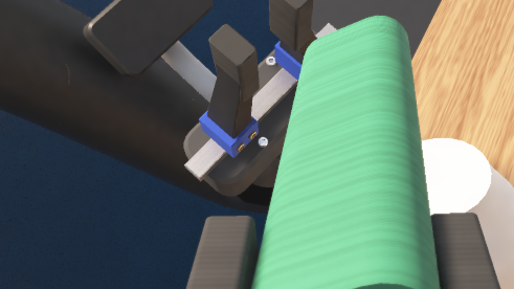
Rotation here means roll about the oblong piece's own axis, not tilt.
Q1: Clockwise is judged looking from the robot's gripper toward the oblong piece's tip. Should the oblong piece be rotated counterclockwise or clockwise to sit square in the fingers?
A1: Clockwise

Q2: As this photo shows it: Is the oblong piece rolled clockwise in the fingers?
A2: No

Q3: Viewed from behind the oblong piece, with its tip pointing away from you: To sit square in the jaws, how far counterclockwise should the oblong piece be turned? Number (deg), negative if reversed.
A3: -23
